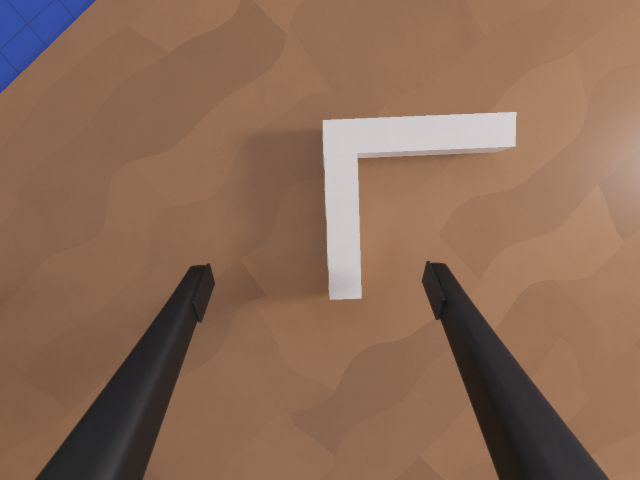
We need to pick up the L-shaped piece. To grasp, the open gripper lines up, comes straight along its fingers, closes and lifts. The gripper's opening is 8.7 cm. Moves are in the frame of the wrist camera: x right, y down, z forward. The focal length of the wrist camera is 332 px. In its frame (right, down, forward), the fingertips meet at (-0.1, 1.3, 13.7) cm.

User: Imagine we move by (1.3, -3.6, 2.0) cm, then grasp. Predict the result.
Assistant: It's held firmly, and lifts cleanly.

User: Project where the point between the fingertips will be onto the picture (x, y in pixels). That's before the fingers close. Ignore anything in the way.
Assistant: (345, 192)
